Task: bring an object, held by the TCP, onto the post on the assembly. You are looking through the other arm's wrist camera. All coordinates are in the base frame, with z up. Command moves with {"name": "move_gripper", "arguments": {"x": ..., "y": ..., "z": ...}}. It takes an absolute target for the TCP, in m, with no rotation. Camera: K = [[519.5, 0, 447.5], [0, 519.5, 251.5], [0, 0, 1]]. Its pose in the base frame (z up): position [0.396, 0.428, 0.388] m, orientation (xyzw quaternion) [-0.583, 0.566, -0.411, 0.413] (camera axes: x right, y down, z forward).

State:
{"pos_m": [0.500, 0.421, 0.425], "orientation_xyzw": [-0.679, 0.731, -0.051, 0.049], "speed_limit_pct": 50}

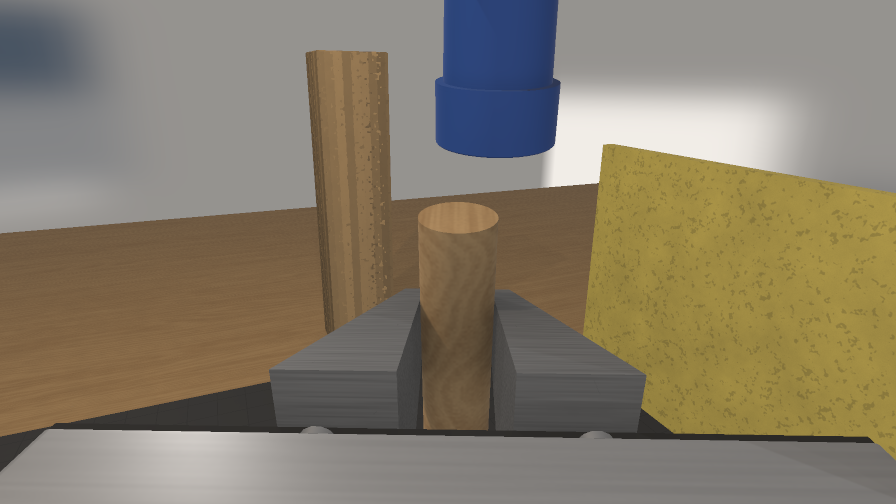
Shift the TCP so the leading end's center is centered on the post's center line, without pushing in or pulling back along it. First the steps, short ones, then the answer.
Now at [0.500, 0.421, 0.425]
Move by [-0.017, 0.008, -0.002]
x: 0.500 - 0.017 = 0.483
y: 0.421 + 0.008 = 0.429
z: 0.425 - 0.002 = 0.423
Answer: {"name": "move_gripper", "arguments": {"x": 0.483, "y": 0.429, "z": 0.423}}
